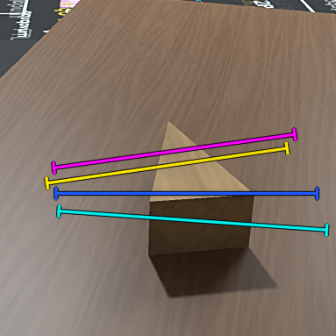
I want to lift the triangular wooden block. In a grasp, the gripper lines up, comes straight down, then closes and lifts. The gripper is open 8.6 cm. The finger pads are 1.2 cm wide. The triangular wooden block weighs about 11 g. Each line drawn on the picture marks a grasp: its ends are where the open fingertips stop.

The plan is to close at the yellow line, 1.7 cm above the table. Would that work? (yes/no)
yes
